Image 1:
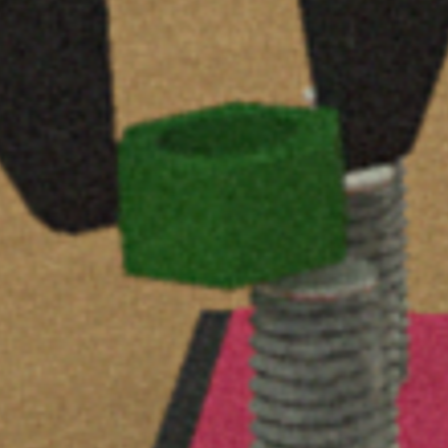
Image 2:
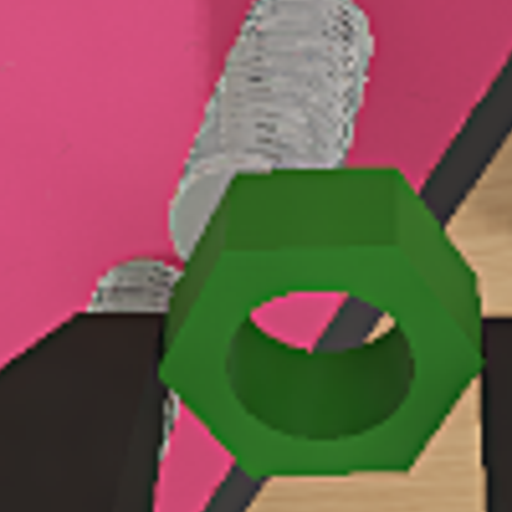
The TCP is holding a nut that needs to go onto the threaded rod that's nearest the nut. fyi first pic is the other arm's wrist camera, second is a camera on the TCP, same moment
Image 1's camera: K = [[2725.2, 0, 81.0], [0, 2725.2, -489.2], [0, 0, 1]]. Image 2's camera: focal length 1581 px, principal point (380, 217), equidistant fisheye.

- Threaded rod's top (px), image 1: (313, 270)
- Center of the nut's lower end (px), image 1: (239, 249)
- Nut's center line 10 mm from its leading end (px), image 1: (230, 165)
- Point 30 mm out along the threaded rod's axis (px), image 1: (310, 14)
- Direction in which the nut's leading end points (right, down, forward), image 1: [0.11, 0.99, 0.05]
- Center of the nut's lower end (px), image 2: (324, 281)
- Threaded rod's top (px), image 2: (245, 232)
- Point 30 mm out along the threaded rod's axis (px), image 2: (183, 431)
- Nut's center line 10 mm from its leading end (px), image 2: (321, 344)
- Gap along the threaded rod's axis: 0.002 m
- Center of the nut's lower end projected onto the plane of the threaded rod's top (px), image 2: (327, 267)
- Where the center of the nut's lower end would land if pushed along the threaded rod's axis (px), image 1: (239, 270)
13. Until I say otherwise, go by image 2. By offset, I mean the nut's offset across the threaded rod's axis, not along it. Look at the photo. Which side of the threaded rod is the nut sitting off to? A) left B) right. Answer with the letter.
B
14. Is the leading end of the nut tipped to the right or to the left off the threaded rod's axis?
Left
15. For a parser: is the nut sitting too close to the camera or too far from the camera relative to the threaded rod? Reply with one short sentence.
It is too far from the camera.
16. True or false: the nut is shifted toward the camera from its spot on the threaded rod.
False
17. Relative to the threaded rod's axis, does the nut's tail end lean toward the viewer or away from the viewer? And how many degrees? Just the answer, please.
2 degrees toward
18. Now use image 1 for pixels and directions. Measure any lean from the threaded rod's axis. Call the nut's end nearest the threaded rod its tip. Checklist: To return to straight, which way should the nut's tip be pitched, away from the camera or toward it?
The tip should be pitched 2° toward the camera.
